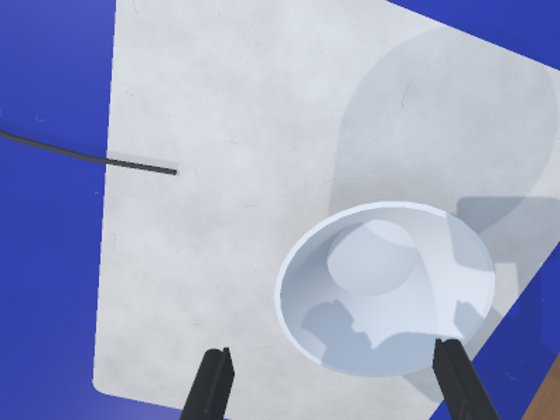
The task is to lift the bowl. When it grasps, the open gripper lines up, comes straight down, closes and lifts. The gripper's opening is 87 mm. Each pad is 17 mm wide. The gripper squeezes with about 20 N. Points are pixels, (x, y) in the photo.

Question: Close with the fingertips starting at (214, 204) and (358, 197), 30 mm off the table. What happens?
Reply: A finger hits the bowl on the way in.
